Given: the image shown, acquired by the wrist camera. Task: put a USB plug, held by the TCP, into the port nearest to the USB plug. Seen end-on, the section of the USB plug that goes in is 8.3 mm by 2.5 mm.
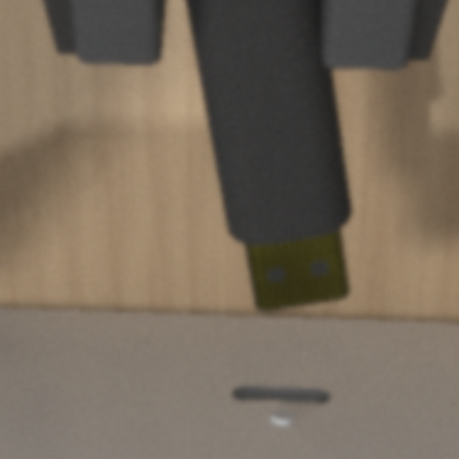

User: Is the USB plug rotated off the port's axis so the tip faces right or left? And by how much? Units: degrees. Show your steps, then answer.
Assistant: Tip at [303, 301]
20 mm back along its center line: [266, 74]
If it were straight, that would be at [317, 70]
The difference has a component of 50.6 px left
At about 12.63 px/mm, that's 50.6 / 12.63 = 4.0 mm
Its back end leans asin(4.0 / 20) = 12° that way, so its tip points right
Answer: right, 12°
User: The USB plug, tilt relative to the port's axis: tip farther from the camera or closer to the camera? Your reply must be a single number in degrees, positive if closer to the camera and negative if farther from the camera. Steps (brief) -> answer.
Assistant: If it were straight, the USB plug would be seen about 66° from end-on
It's seen about 66° from end-on
Its back end leans 66 - 66 = 0°
Answer: 0
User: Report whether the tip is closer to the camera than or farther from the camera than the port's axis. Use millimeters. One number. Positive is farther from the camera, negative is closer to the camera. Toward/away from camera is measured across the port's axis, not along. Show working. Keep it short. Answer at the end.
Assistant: Tip at [303, 301], port at [281, 395]
Gap along the axis ≈ 10.2 mm
Pushed straight in, it lands at [296, 406]
Its miss has a component of 10.6 px closer to the camera
Scale that way ≈ 5.31 px/mm
Offset = 10.6 / 5.31 = 2.0 mm
Answer: -2.0
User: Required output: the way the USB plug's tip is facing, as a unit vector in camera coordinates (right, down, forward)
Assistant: [0.17, 0.90, 0.40]
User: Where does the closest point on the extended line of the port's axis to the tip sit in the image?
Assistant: [287, 290]
